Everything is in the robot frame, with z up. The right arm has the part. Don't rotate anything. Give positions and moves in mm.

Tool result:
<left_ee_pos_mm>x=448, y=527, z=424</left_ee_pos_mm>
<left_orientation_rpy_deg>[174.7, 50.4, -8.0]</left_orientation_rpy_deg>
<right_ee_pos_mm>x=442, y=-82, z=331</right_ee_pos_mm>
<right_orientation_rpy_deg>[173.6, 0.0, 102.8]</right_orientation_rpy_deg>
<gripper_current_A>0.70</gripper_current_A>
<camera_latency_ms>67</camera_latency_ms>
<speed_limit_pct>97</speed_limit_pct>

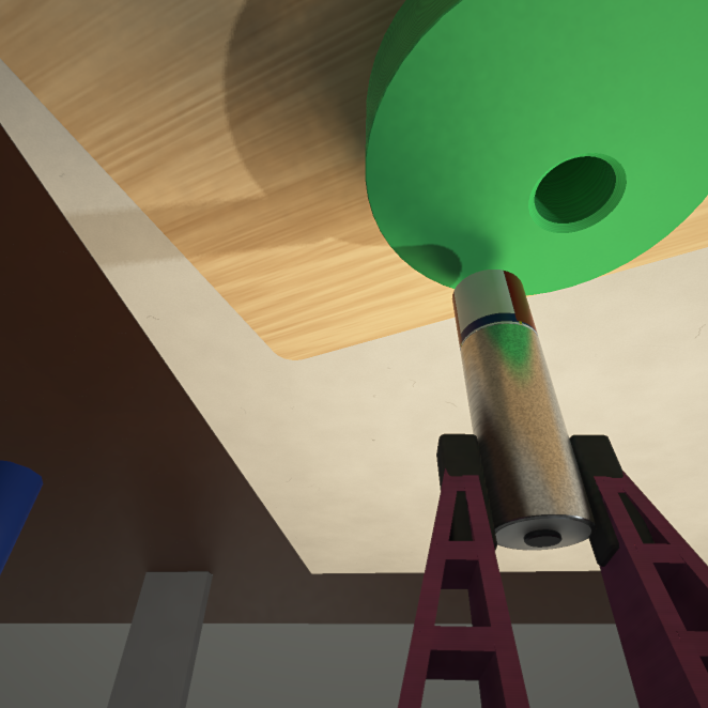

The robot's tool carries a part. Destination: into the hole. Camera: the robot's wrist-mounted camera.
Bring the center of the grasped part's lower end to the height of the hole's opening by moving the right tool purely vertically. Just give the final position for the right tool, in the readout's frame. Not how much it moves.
x=442, y=-82, z=318
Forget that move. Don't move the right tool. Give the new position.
x=442, y=-82, z=331
